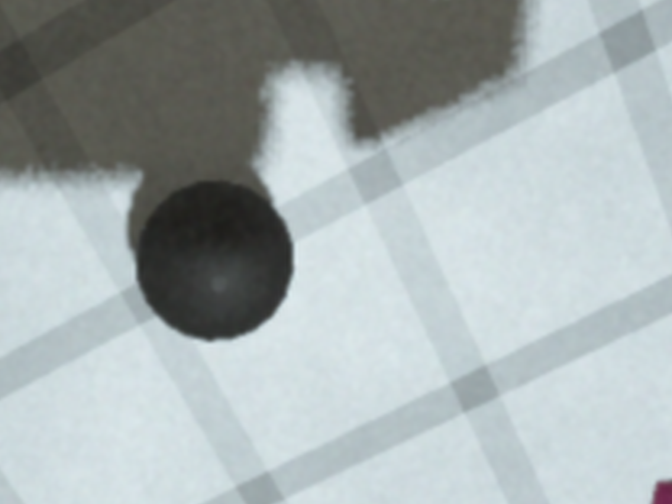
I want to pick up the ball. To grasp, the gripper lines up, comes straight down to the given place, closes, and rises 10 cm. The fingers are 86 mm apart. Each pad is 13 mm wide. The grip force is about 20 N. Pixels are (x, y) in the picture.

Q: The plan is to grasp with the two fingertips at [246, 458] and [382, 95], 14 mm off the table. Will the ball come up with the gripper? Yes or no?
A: No
